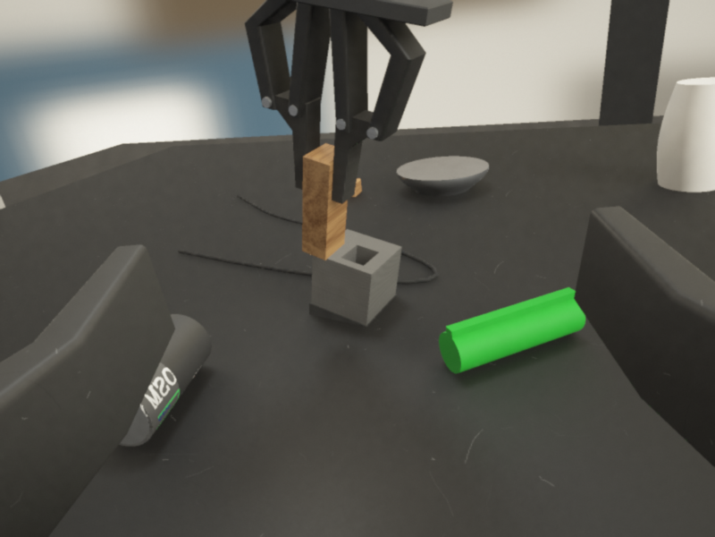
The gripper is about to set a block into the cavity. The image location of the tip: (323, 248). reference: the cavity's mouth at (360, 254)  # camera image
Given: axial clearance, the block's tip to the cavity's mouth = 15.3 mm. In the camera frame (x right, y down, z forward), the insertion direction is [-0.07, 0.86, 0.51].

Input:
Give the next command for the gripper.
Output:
Tilt the block's tail end 6° away from the viewer, pivoting on its tip. Move the block 21.0 mm to the right and 22.9 mm away from the viewer. Then guide it straight in.
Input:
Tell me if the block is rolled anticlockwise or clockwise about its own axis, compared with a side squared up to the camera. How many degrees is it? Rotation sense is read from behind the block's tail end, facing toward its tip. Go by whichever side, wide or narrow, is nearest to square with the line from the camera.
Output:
32° clockwise
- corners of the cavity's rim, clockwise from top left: (340, 257), (357, 244), (379, 252), (363, 265)
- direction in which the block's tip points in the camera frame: [-0.07, 0.80, 0.60]
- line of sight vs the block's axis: 55°
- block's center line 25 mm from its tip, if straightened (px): (325, 205)
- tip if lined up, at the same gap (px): (362, 231)
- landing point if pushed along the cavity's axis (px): (322, 272)
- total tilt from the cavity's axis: 6°
